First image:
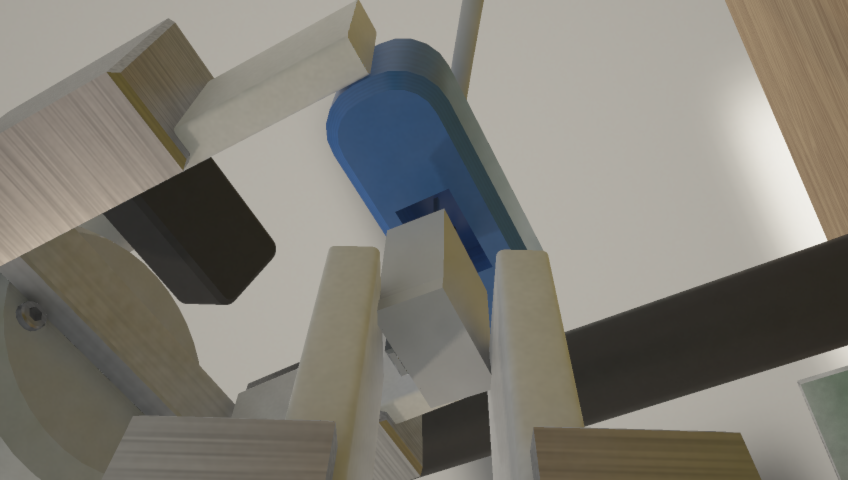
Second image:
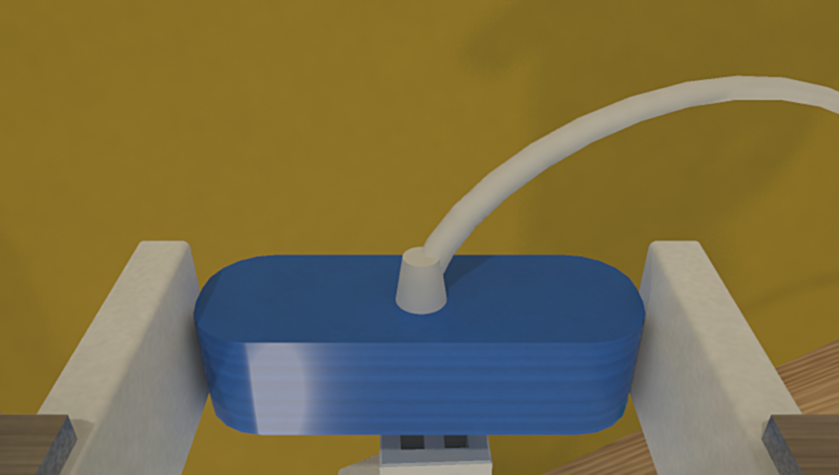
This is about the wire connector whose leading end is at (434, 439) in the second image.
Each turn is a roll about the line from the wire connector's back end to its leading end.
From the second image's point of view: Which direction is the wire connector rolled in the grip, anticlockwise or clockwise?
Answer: Clockwise
